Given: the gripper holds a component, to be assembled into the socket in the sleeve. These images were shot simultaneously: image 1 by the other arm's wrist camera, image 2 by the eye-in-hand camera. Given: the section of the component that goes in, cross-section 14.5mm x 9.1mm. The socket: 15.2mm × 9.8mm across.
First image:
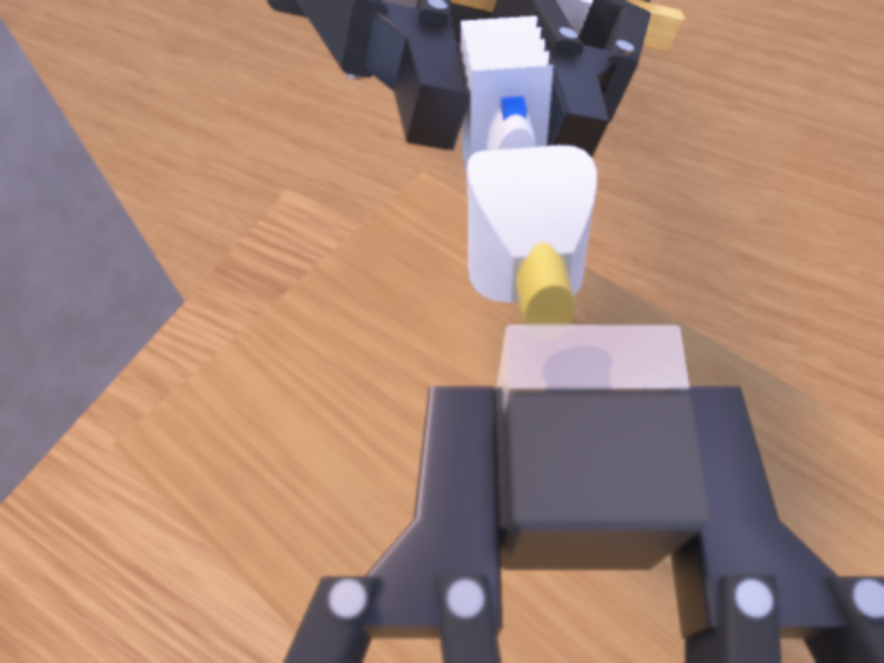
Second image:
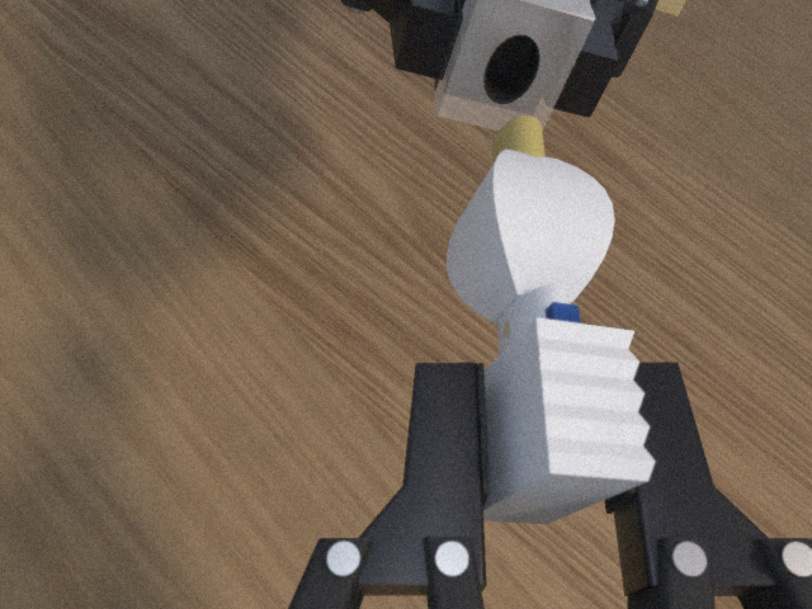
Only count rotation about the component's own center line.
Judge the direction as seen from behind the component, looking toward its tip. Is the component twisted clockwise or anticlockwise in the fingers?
Clockwise
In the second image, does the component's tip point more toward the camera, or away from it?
Away
